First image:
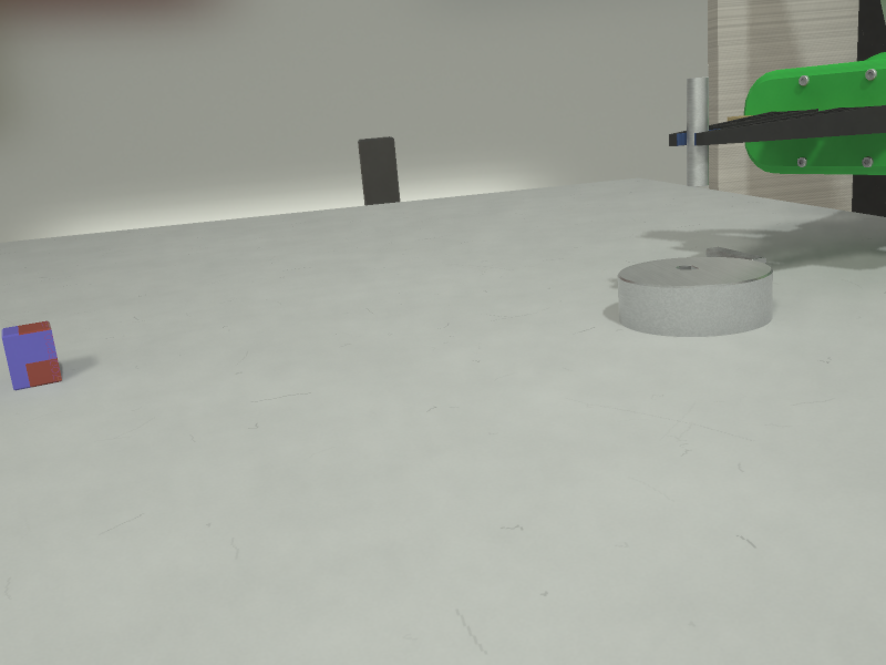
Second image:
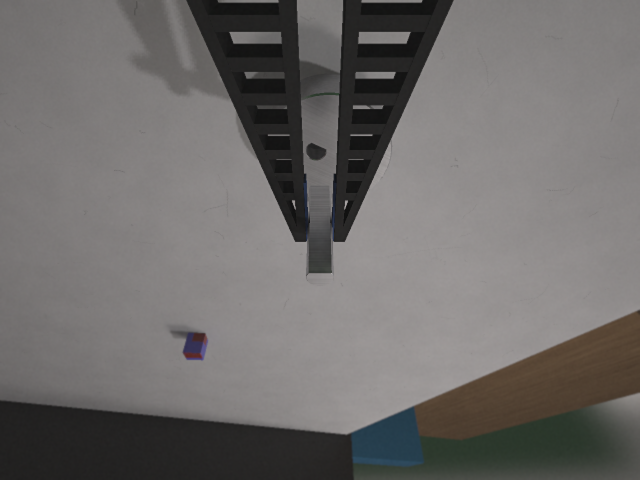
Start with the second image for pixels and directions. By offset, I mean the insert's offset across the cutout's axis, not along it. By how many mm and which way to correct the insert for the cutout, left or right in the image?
1.9 mm left
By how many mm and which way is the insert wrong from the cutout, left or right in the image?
1.9 mm right
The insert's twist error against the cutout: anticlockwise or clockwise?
The twist error is anticlockwise.
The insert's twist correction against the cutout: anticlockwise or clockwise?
The twist correction is clockwise.
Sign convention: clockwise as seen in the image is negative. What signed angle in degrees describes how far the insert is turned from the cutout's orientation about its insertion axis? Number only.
27
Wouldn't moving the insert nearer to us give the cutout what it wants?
No
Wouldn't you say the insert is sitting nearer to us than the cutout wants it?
Yes
